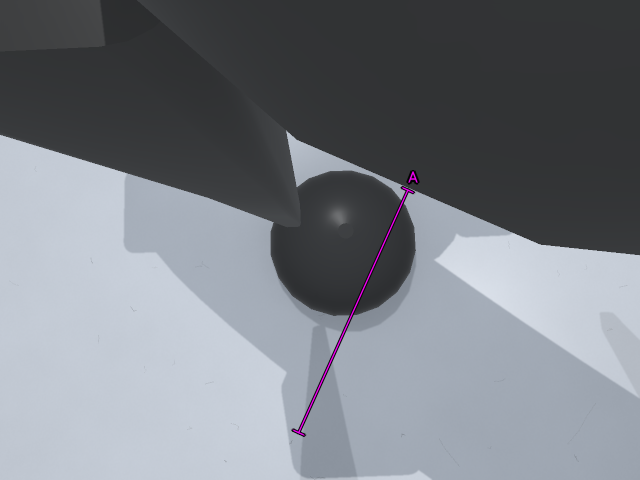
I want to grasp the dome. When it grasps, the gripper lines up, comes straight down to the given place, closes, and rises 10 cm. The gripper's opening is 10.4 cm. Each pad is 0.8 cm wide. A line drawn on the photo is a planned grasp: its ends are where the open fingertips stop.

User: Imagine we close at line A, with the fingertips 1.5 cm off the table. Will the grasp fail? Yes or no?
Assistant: Yes
